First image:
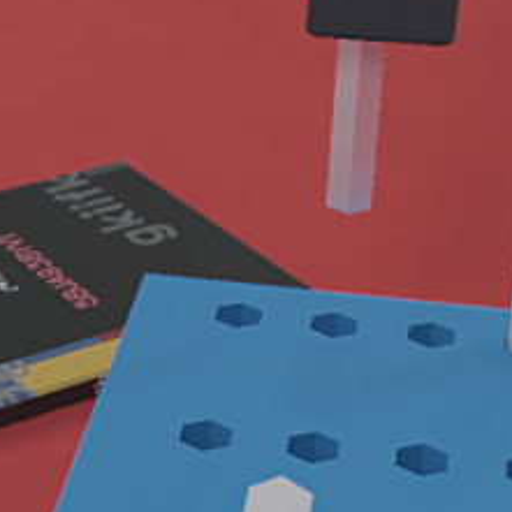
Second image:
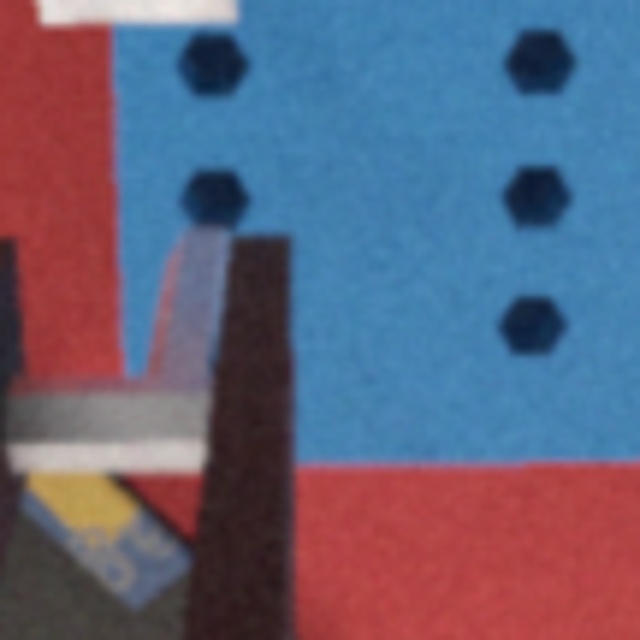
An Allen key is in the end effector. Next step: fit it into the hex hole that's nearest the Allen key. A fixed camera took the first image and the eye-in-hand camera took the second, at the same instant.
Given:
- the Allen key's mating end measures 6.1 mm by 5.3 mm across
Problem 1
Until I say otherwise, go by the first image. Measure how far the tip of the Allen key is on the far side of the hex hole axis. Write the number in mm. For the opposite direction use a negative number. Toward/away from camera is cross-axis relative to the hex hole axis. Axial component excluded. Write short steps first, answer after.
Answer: The first image: tip at (348, 204), hex hole at (334, 325)
The second image: tip at (205, 259), hex hole at (215, 200)
Let g be the gap along the axis, d the offset away from the first image's camera, and s the offset to the right in the first image
s ≈ 0.6 mm
In the first image it looks 14.9 mm out along the axis: 0.87 g + 0.49 d = 14.9
In the second image it looks 0.0 mm across the axis (right is positive): -0.98 d - 0.2 s = 0.0
Solving: g = 17.2 mm, d = -0.1 mm
Answer: -0.1
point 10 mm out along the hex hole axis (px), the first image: (339, 255)
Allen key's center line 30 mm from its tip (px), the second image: (184, 412)
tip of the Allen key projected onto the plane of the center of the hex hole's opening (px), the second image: (215, 194)
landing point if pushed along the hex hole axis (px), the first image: (339, 325)
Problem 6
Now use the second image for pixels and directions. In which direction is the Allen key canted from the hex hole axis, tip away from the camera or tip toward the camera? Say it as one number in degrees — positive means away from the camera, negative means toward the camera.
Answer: 0
